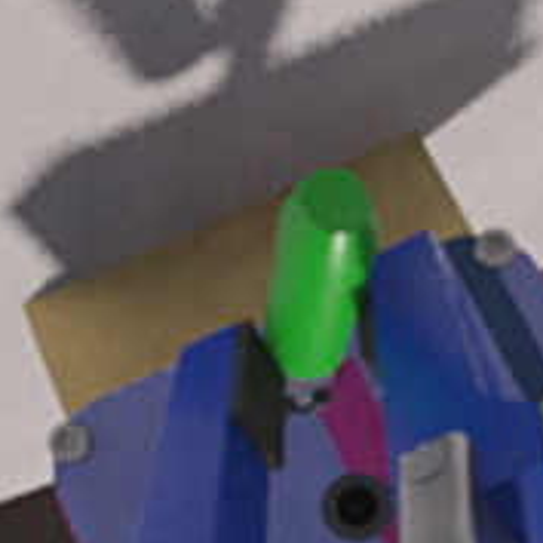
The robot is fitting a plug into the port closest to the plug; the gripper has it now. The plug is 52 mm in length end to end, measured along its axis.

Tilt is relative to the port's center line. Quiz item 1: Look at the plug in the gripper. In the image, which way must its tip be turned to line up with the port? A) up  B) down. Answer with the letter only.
A

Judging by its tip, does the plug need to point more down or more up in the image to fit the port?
up

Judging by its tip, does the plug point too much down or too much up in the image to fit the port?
down

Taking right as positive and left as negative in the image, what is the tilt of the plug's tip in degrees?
-8°

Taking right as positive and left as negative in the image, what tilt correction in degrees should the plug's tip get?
8°

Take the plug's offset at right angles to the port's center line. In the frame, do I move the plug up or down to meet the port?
down

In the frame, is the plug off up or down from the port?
up
